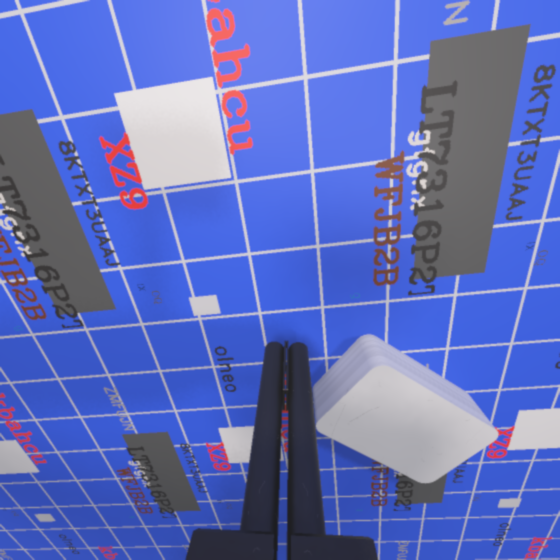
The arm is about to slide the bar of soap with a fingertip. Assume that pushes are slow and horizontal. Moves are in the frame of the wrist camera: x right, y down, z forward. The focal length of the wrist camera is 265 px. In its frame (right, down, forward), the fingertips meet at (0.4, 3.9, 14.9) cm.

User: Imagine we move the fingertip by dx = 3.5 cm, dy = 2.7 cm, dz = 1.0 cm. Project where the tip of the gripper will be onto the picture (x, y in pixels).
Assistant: (344, 390)

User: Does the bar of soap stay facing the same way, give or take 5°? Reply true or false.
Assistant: true

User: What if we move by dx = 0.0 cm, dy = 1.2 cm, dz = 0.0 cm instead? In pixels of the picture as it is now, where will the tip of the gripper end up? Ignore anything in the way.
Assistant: (287, 371)

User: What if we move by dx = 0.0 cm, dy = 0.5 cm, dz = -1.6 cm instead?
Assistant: (287, 368)

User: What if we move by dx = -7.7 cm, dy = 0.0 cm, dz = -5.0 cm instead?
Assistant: (82, 386)

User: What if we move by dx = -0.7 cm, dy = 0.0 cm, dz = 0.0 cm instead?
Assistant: (273, 349)
